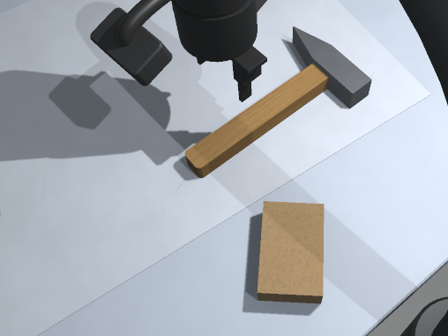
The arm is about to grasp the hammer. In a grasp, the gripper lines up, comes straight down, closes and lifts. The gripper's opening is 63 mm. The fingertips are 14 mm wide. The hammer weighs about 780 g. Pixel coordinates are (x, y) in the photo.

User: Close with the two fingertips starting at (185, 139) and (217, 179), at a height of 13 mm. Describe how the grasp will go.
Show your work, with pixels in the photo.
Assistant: Way in: clear.
The fingers overlap it by 11 mm from their tips.
Width at the pads: 28 mm
Once gripped, the pads press on it head-on.
Weight: about 780 g
Center of mass: (325, 74), 183 mm horizontally from the middle of where it's gripped
That's more twist than the pads can resist.
Answer: It swings in the fingers, since they grip too far from its center of mass.
